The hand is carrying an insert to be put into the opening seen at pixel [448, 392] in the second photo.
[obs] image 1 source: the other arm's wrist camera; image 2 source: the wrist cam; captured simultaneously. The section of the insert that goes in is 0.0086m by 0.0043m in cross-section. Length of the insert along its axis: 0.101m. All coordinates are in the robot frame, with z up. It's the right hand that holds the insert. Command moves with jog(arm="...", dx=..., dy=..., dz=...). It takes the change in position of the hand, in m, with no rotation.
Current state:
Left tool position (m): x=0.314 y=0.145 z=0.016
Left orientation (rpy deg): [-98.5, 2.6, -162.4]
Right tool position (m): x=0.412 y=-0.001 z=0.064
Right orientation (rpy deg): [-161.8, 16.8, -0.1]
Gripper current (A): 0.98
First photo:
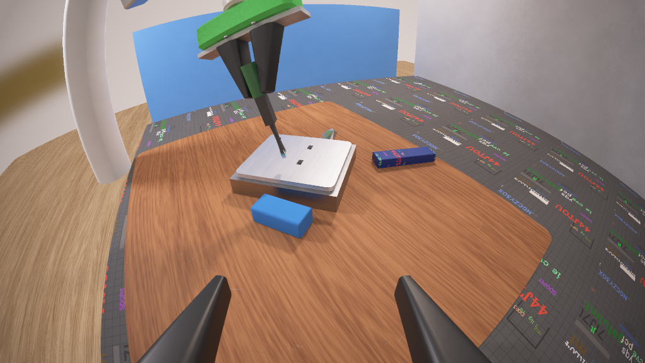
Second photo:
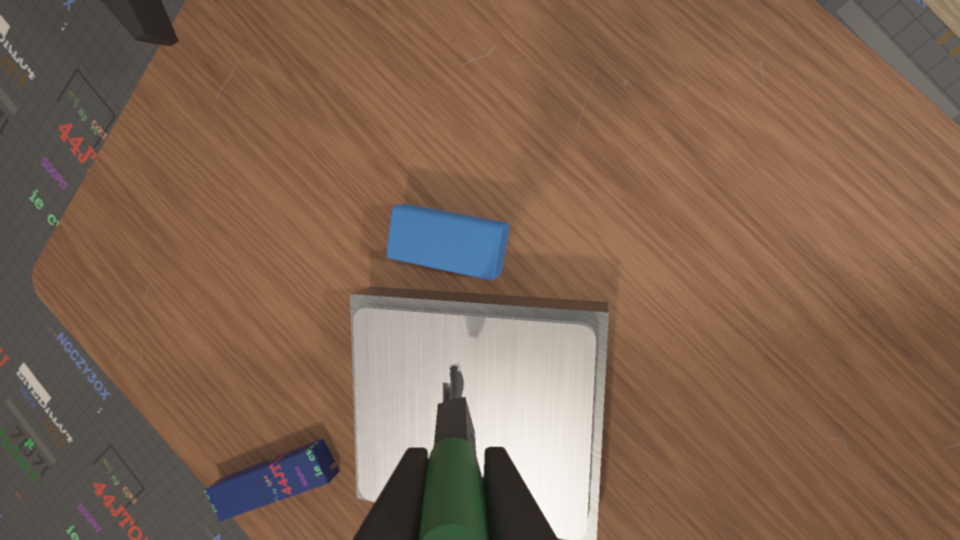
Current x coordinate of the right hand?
0.412 m
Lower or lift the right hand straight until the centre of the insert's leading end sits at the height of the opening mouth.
jog(arm="right", dx=0.000, dy=0.000, dz=-0.016)
